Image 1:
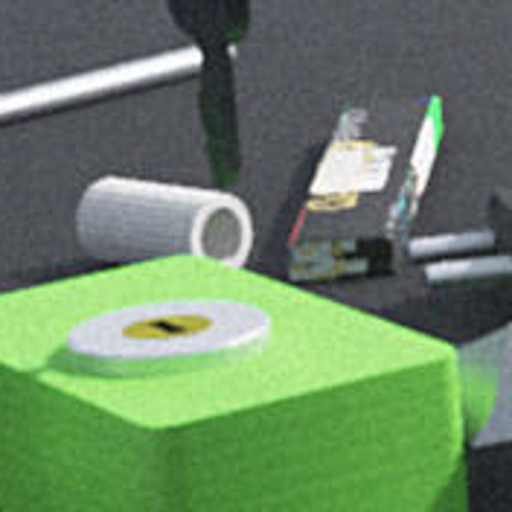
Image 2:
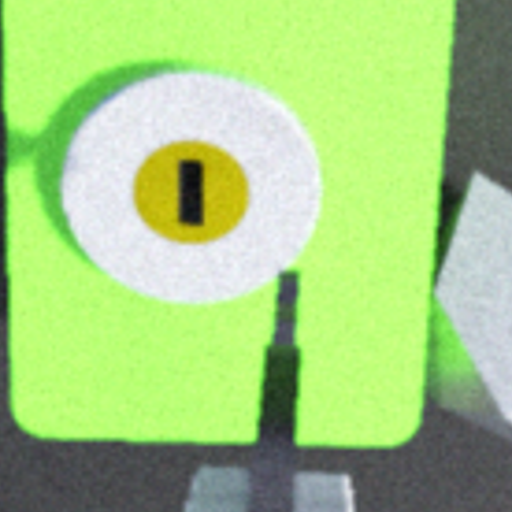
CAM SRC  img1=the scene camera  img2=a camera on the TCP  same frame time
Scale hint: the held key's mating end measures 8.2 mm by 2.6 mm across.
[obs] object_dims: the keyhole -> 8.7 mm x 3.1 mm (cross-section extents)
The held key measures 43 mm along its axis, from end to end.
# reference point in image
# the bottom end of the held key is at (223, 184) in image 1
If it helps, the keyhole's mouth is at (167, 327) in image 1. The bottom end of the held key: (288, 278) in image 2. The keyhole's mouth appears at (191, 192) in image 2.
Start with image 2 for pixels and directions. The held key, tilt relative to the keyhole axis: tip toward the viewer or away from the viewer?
Toward
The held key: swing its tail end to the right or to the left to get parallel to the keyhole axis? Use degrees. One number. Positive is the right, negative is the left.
1
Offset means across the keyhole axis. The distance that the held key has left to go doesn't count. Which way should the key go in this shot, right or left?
It should go left.
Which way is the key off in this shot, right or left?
It's off to the right.
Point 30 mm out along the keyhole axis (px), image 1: (145, 131)
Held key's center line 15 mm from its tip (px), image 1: (214, 87)
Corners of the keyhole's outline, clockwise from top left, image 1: (145, 324), (163, 319), (189, 330), (171, 334)
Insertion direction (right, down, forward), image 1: [0.08, 0.93, 0.36]
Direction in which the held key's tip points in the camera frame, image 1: [0.07, 0.91, 0.42]
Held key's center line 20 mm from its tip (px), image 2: (279, 391)
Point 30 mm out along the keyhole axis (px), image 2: (169, 325)
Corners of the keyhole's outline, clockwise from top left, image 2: (178, 159), (205, 160), (203, 225), (177, 224)
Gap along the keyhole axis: 0.0196 m
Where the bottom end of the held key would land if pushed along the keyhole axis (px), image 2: (292, 196)
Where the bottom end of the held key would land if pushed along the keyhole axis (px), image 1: (237, 310)
